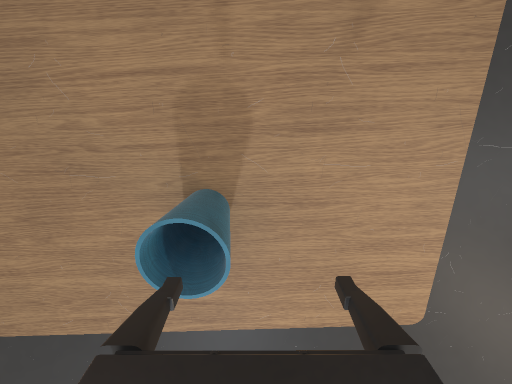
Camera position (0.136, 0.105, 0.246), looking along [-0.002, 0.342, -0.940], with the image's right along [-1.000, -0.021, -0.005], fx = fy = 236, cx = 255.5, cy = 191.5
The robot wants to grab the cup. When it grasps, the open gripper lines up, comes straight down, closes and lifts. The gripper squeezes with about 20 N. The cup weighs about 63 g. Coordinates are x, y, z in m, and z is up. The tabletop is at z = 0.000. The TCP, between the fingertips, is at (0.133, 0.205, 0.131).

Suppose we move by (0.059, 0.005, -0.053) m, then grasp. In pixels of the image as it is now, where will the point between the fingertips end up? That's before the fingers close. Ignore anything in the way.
(186, 240)

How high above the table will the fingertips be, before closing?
0.077 m

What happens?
It's held firmly, and lifts cleanly.

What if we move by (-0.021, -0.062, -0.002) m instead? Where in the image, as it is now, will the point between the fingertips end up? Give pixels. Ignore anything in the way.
(301, 184)

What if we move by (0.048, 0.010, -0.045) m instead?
(197, 251)

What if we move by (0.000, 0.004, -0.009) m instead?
(258, 276)

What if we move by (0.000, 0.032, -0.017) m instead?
(257, 302)

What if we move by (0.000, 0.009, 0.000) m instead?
(258, 294)

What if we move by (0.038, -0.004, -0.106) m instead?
(220, 204)

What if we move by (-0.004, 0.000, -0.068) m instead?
(262, 227)
